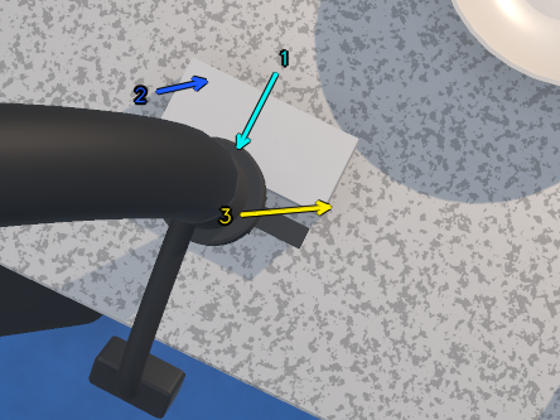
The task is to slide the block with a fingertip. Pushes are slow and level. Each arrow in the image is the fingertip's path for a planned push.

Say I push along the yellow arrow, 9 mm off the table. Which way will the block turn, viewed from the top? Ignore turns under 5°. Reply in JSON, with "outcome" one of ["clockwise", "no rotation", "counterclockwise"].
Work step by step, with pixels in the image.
The push goes from (242, 214) to (328, 207).
In the image, it goes mostly right.
The center of mass is at (258, 138).
The push's line passes below the center of mass.
Pushing right, below the center of mass, turns it counterclockwise.
Answer: {"outcome": "counterclockwise"}
